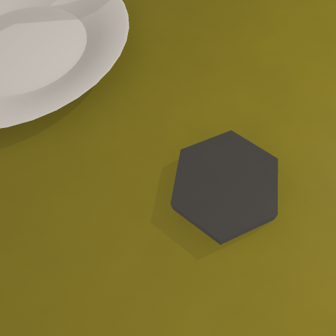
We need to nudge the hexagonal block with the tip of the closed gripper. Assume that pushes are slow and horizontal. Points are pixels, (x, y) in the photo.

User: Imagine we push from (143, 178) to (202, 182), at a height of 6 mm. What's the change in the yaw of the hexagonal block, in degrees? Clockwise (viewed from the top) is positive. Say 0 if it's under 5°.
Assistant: 0

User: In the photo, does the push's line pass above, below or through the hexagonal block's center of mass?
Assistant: Through it
